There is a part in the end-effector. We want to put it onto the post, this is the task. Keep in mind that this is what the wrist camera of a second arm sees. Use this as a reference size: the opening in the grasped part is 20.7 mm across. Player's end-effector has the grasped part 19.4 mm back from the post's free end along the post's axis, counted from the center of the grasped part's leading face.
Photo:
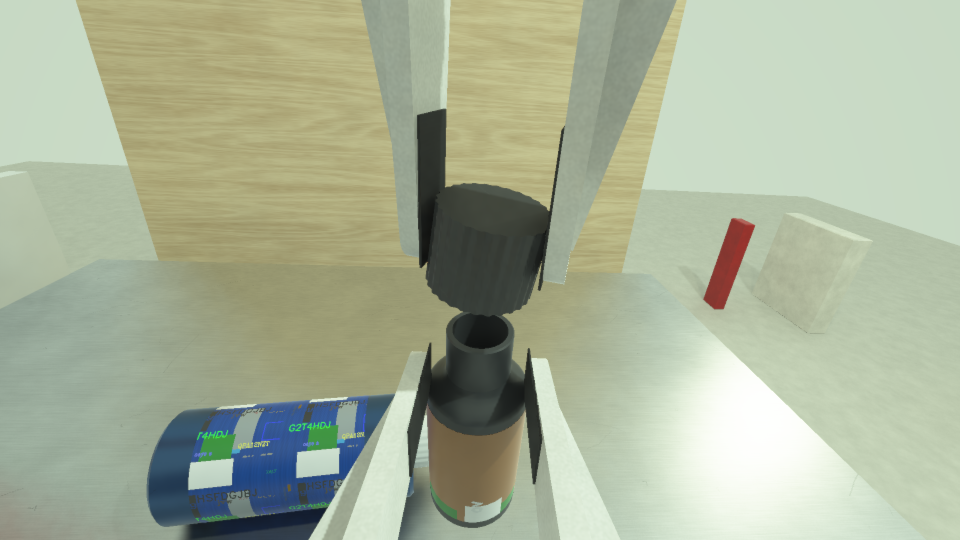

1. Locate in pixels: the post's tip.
(480, 329)
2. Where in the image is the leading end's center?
(478, 281)
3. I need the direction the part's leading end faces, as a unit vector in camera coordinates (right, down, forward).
[-0.18, 0.82, 0.54]
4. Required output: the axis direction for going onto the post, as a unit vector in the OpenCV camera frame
[-0.04, 0.85, 0.52]
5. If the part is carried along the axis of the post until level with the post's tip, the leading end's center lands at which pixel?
(476, 340)
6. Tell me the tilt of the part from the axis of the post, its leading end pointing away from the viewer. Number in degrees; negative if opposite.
1
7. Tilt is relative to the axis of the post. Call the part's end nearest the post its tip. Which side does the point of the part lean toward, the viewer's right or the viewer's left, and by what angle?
The viewer's left, 8°
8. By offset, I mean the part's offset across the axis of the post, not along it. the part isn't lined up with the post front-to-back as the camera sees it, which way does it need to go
back, away from the camera
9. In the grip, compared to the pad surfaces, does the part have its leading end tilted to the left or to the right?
Left
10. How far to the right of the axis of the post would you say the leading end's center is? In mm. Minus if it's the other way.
-1.1
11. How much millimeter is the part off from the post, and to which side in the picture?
1.1 mm to the left
